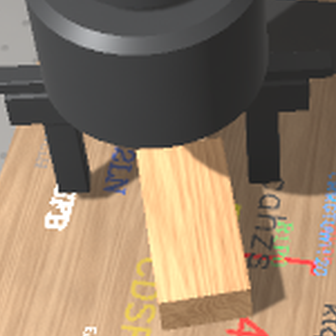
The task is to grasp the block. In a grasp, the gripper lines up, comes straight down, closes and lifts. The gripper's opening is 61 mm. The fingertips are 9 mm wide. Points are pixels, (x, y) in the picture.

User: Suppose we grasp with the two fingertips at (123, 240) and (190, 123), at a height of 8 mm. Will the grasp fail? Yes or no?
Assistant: Yes
